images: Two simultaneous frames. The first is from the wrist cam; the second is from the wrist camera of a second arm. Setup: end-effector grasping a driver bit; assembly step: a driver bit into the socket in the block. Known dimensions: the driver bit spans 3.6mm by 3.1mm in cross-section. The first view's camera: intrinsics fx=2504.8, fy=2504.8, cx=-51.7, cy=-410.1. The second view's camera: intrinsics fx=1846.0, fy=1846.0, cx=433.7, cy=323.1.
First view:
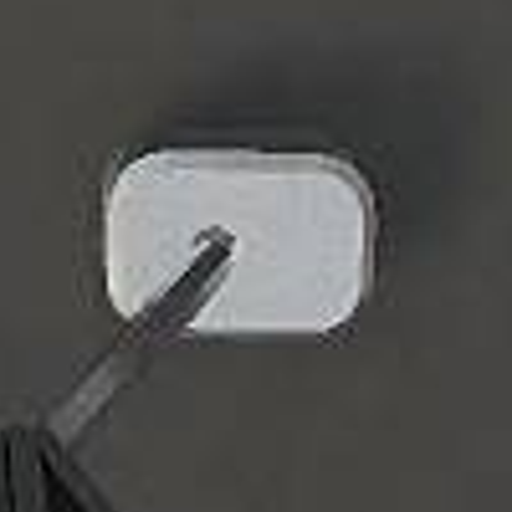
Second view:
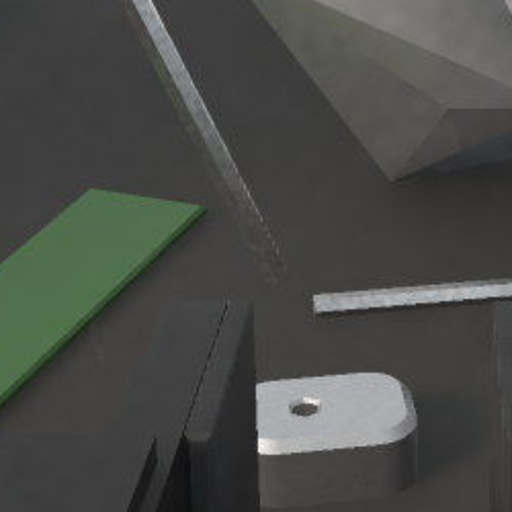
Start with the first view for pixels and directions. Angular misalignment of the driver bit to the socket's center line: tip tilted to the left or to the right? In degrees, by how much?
right, 19°

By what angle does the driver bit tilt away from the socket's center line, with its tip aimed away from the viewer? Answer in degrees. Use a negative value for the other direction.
8

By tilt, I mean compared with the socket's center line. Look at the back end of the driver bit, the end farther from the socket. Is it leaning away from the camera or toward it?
Toward it

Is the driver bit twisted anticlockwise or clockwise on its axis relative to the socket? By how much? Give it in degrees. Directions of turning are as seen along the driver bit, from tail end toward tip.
Unclear from this view: probably between 15° clockwise and 13° anticlockwise. I'd look again from closer, or from another side.

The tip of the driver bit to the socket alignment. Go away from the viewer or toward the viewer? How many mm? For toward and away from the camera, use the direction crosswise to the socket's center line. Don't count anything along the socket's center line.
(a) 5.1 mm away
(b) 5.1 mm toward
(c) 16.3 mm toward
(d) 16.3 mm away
a

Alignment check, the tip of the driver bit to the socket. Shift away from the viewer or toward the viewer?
away
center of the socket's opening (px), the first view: [215, 251]
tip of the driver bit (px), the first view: [213, 259]
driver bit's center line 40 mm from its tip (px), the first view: [67, 427]
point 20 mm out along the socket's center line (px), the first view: [242, 326]
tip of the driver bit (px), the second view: [278, 278]
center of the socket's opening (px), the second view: [305, 407]
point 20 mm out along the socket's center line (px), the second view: [296, 275]
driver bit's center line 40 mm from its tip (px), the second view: [141, 12]
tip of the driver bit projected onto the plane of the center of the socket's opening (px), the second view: [286, 390]
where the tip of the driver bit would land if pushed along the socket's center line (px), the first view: [192, 199]

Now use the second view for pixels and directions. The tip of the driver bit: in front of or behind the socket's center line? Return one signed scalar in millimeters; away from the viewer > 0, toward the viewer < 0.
4.5

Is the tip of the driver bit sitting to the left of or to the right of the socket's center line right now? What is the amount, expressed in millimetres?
left, 2.4 mm

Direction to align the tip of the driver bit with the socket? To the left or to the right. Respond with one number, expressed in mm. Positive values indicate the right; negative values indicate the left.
2.4
